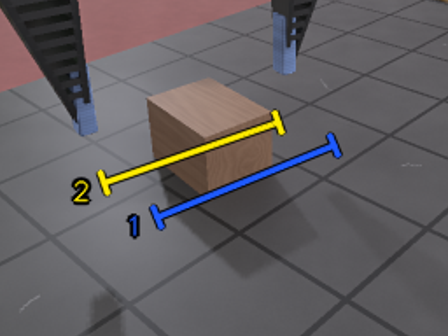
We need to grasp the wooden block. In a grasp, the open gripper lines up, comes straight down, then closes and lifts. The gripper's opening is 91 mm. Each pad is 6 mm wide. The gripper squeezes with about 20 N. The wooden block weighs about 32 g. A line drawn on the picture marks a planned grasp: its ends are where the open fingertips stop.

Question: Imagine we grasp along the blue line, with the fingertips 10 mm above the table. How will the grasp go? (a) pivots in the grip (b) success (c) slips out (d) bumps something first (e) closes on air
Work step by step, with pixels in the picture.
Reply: Open fingertips: (157, 217) and (334, 145)
Way in: clear.
Between the pads: nothing. They close 6 mm to the side of it.
Answer: e
